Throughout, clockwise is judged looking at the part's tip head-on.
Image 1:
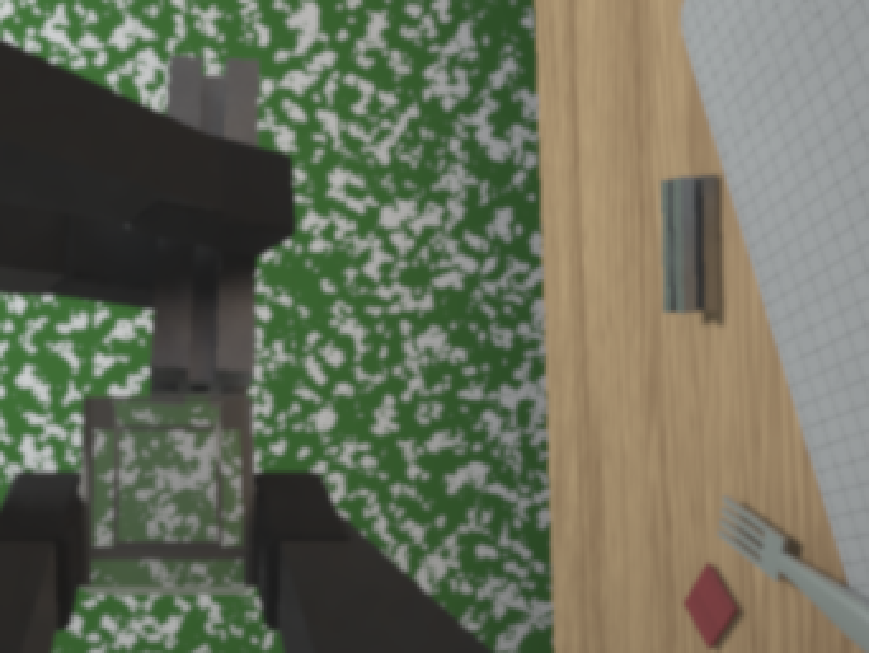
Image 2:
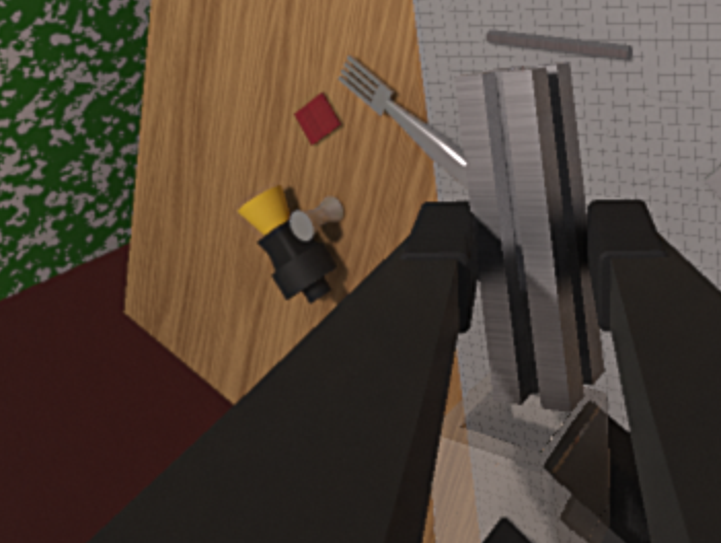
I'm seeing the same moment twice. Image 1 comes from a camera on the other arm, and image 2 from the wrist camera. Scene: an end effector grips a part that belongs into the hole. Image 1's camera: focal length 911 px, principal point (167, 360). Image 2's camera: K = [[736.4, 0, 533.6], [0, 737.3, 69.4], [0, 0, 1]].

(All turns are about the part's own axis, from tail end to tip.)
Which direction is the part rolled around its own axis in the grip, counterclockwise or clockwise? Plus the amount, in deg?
counterclockwise, 28°

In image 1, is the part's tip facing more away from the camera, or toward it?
toward

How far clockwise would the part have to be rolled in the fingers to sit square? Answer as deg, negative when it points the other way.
28
